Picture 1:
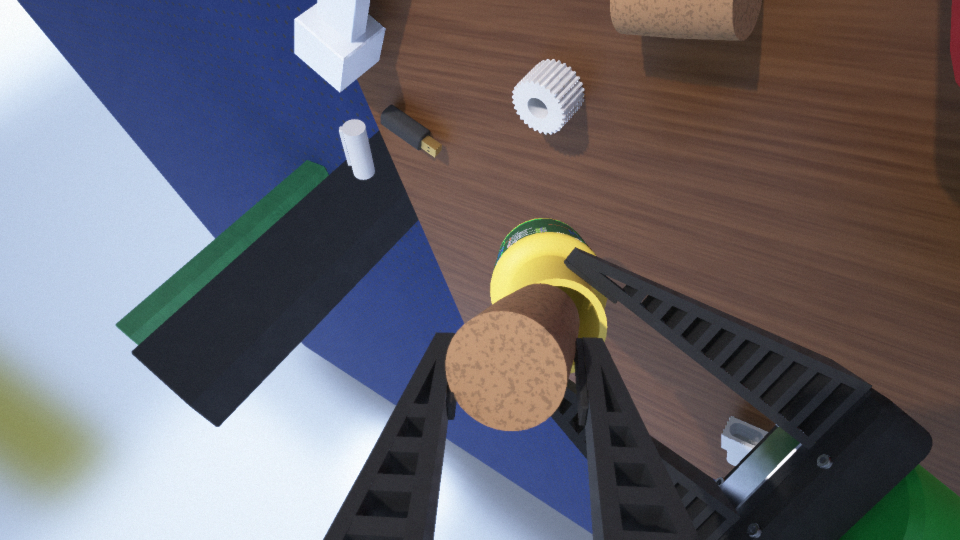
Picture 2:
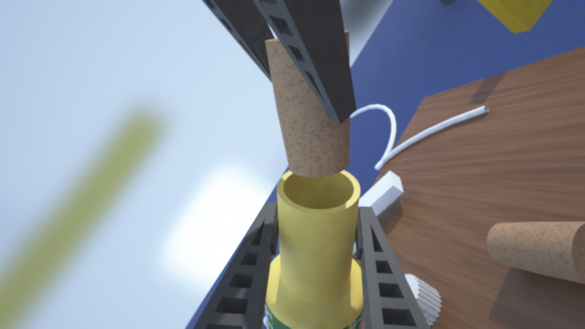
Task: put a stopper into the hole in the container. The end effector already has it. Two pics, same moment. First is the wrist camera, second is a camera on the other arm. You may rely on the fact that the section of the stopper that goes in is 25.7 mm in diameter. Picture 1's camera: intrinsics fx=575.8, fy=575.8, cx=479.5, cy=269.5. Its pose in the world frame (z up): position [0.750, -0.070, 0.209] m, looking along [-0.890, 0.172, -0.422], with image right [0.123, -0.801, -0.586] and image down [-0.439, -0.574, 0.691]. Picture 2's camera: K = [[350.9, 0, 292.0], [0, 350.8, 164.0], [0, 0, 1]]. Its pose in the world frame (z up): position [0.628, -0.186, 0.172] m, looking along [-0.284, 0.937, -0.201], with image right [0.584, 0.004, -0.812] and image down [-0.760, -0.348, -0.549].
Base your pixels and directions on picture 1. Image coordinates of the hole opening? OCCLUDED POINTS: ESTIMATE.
(556, 327)
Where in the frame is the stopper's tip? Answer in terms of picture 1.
(541, 320)
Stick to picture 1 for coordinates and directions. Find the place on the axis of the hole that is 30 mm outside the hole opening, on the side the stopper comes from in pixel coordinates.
(563, 360)
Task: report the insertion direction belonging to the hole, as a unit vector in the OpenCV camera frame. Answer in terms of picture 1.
[0.07, -0.17, 0.98]
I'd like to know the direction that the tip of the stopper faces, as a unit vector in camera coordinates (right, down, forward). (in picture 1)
[0.28, -0.16, 0.95]
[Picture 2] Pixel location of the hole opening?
(318, 186)
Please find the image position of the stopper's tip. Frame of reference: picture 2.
(318, 164)
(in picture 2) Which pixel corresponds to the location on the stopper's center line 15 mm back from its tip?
(315, 125)
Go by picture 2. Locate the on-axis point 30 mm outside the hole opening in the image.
(321, 111)
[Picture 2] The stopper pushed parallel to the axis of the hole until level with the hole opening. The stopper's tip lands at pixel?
(318, 177)
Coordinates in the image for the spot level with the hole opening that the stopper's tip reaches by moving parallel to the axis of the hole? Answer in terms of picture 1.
(540, 315)
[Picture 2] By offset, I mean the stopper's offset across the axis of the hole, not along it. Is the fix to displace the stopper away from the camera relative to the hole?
No
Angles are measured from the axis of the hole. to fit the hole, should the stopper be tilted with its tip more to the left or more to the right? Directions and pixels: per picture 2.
left
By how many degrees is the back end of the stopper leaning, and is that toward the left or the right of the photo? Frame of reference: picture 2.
6.9°, toward the left.
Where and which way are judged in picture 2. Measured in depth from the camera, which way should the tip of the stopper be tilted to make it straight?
Away from the camera
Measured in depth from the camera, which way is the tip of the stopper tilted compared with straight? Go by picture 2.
Toward the camera
